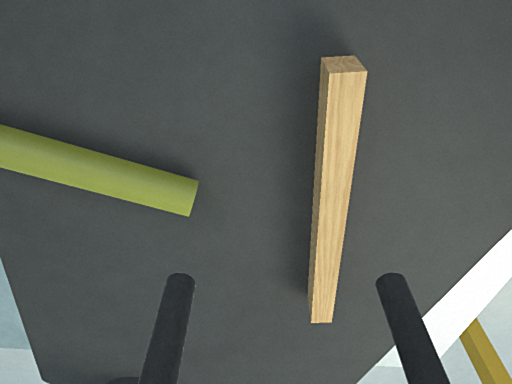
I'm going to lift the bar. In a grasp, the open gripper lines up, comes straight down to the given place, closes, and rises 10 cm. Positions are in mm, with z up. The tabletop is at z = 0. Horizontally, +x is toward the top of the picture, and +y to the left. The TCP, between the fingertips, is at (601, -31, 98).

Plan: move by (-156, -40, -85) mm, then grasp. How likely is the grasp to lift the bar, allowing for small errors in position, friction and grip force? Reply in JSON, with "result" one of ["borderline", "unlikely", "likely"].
{"result": "unlikely"}

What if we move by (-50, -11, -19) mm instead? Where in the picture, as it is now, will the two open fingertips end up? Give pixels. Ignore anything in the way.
(230, 308) and (364, 308)

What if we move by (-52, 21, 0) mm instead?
(165, 343) and (310, 344)
